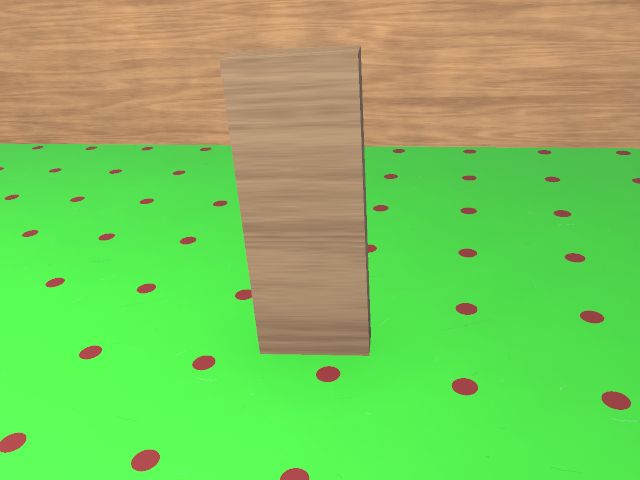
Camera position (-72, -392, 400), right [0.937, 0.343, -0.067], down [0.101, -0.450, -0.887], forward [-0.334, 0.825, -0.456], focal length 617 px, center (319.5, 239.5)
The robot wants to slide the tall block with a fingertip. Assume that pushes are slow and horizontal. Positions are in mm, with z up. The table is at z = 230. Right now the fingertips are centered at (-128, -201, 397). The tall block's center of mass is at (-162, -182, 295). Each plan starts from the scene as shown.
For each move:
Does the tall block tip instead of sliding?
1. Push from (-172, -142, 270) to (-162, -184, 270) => Yes.
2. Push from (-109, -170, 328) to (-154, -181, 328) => Yes.
